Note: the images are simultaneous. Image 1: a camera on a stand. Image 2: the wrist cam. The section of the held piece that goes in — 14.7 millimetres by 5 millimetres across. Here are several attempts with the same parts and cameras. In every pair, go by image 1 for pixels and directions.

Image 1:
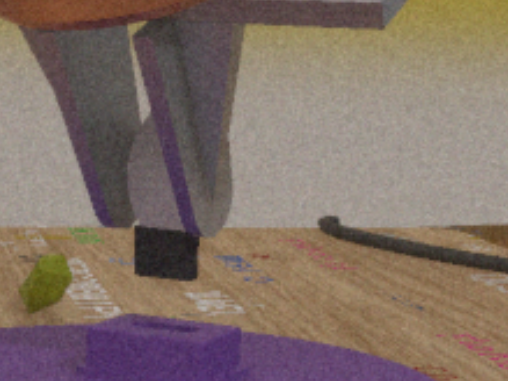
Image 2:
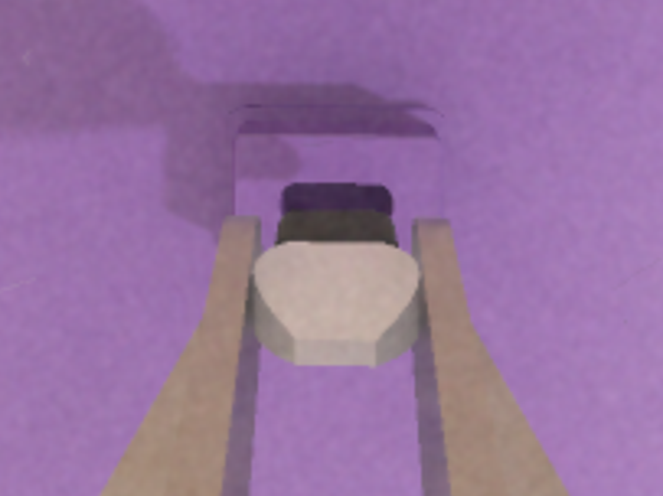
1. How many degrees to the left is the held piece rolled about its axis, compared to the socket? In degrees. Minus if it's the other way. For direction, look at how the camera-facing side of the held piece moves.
0

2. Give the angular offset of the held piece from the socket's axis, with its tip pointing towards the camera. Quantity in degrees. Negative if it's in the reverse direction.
0
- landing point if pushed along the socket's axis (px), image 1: (164, 326)

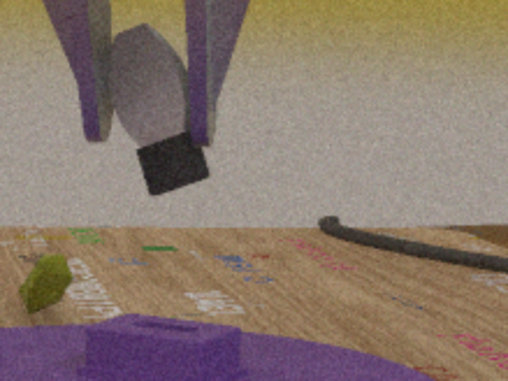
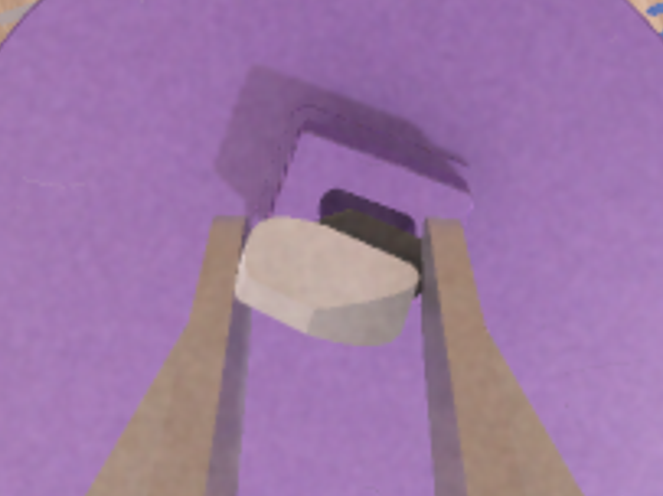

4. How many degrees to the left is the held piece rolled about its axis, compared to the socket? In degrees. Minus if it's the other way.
-3

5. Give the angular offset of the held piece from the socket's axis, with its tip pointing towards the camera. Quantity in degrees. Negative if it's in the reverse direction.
11
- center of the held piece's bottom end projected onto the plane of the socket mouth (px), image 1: (176, 322)

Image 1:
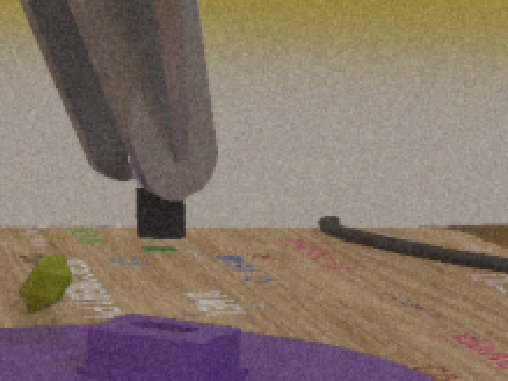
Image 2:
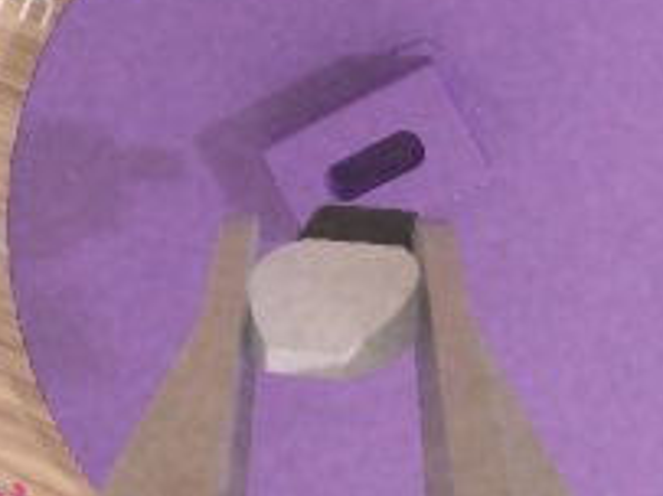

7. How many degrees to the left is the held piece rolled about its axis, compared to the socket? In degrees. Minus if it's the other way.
29

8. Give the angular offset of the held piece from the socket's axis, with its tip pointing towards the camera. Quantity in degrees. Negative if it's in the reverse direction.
5
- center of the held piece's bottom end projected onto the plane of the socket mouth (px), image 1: (158, 327)

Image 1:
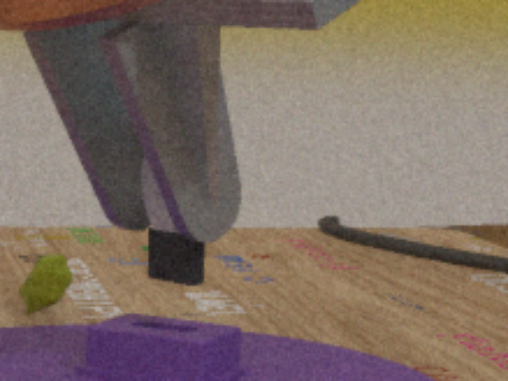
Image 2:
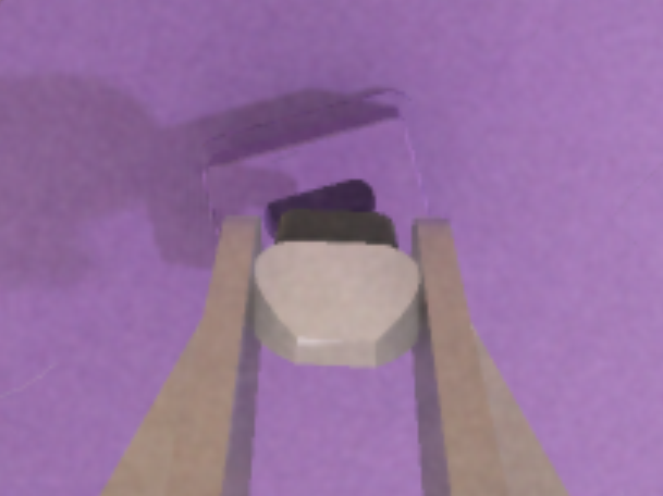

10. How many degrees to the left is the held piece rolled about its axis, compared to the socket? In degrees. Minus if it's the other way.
17

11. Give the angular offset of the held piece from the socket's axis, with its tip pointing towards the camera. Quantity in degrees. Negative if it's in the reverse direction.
0
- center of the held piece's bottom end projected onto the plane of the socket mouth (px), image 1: (174, 327)
